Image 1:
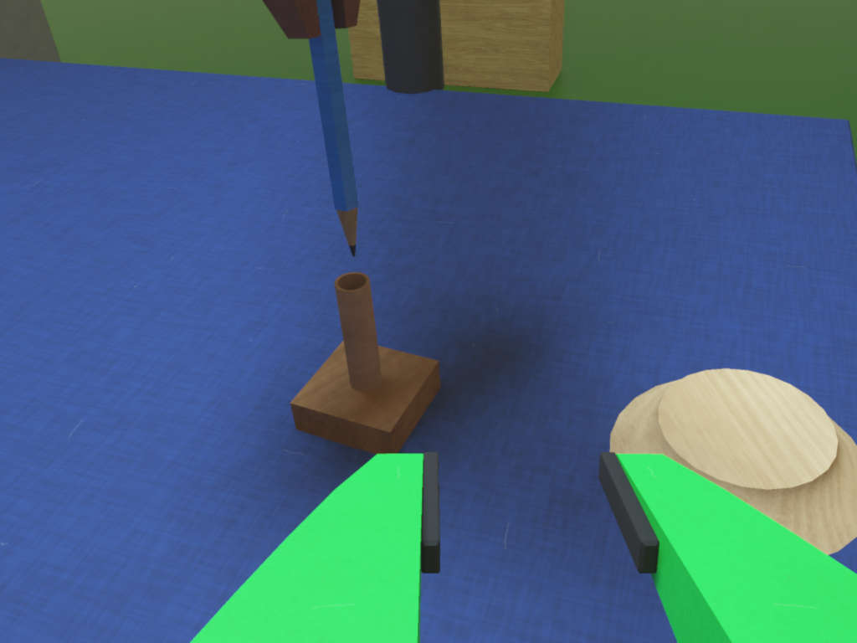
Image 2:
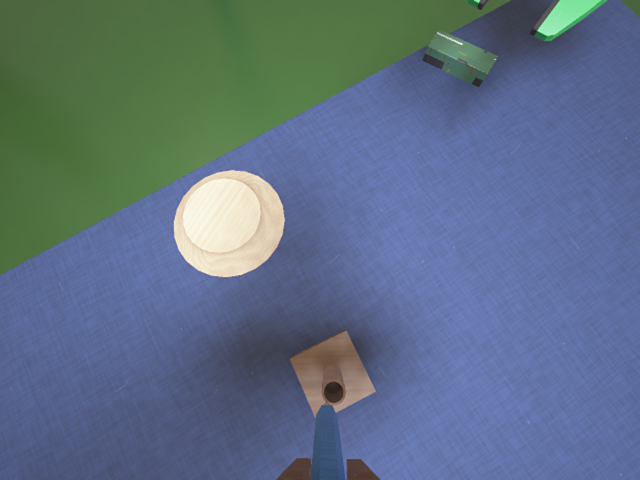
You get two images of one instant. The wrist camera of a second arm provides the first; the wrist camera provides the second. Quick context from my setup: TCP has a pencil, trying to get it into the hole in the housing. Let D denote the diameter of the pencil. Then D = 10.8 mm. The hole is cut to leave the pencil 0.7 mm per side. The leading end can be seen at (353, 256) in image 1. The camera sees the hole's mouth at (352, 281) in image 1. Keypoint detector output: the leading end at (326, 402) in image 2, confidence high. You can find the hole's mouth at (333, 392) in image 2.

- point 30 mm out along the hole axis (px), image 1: (343, 218)
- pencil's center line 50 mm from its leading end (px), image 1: (337, 144)
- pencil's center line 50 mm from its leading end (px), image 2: (327, 434)
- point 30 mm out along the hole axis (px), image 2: (335, 406)
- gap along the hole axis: 9.2 mm
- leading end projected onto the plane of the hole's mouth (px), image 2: (326, 398)
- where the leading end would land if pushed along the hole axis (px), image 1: (356, 274)
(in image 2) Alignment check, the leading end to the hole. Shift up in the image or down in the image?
up
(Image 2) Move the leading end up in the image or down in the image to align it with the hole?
up
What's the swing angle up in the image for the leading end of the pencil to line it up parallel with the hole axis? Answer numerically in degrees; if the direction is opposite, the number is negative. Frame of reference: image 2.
0
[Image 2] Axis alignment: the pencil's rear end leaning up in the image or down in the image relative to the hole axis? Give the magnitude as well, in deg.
0 degrees
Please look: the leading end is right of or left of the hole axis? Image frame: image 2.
left
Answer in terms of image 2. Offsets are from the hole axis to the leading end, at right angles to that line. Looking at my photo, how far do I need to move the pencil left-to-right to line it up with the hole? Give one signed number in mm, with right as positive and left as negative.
+4.5 mm
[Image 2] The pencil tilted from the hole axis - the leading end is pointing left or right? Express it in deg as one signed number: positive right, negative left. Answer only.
0
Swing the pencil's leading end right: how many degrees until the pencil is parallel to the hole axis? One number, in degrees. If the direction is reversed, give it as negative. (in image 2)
0
